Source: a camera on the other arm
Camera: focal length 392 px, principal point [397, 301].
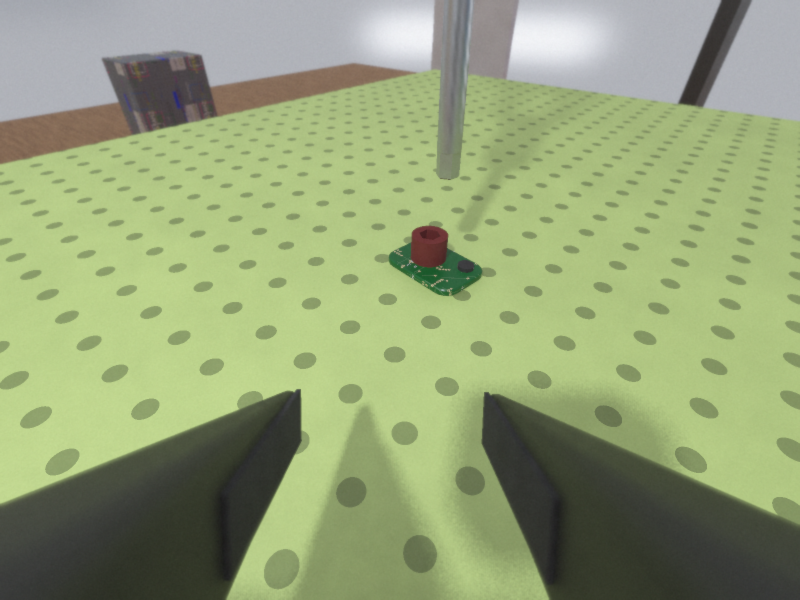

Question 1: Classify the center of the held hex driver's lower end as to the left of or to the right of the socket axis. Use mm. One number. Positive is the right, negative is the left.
+5.3

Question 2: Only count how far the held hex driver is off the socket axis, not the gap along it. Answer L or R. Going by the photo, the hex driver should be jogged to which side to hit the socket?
L

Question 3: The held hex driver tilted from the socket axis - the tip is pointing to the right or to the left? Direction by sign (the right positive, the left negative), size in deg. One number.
+1

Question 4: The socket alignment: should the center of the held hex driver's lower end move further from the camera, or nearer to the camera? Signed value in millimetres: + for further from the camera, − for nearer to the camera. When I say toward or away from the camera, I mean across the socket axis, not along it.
+5.0

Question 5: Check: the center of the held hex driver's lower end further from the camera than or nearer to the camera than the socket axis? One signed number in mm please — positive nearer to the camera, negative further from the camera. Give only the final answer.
+5.0

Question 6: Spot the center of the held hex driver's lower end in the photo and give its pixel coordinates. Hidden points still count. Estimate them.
[447, 176]

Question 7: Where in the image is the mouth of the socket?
[429, 234]

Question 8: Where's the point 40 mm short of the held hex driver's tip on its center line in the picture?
[455, 55]

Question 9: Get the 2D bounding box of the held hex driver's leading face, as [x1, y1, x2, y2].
[437, 172, 457, 179]

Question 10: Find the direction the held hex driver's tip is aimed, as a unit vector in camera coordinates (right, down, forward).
[0.01, 0.79, 0.61]

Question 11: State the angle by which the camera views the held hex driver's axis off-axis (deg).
70°

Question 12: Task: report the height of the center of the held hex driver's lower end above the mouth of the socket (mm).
28.8 mm

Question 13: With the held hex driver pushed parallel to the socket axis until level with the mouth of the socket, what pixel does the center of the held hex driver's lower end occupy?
[441, 240]

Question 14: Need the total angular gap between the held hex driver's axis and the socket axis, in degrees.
2°
